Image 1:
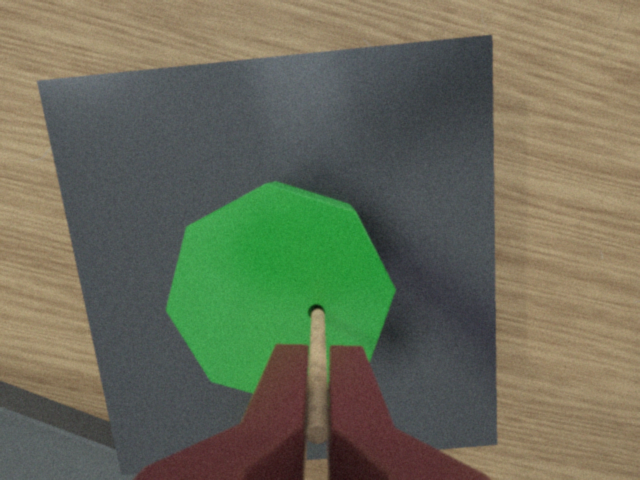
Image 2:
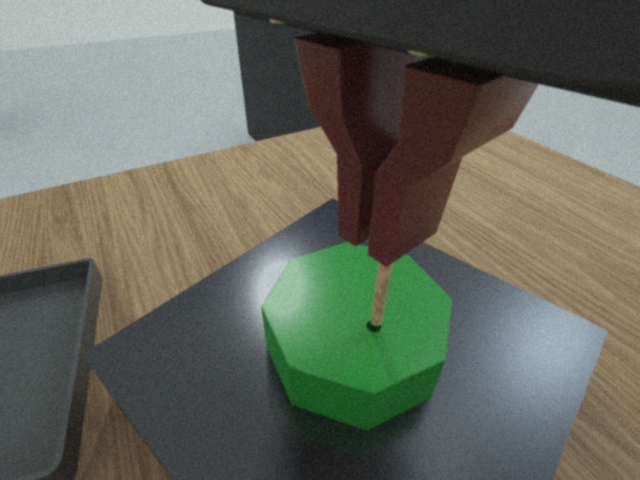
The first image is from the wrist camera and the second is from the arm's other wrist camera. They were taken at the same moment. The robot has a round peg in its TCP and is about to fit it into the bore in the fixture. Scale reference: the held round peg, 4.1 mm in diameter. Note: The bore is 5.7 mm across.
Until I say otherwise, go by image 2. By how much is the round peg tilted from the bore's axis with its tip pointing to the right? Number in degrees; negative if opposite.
-0.4
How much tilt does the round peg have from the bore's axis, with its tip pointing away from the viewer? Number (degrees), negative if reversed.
0.1
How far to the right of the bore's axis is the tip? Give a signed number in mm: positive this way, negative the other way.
0.6
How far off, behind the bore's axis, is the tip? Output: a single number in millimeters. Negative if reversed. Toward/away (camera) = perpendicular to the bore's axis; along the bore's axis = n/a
-0.2
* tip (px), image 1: [318, 315]
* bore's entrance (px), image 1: [316, 312]
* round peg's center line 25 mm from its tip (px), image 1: [317, 352]
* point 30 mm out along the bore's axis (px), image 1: [314, 357]
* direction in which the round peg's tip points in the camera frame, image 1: [0.00, -0.18, 0.98]
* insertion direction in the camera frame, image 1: [0.00, -0.18, 0.98]
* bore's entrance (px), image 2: [373, 326]
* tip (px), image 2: [376, 321]
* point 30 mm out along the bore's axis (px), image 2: [382, 266]
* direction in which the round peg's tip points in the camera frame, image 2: [-0.01, 0.77, 0.63]
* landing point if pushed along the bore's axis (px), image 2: [375, 326]
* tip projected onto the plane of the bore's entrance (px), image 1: [318, 311]
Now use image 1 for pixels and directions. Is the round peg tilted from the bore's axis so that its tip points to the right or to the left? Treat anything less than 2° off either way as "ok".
ok
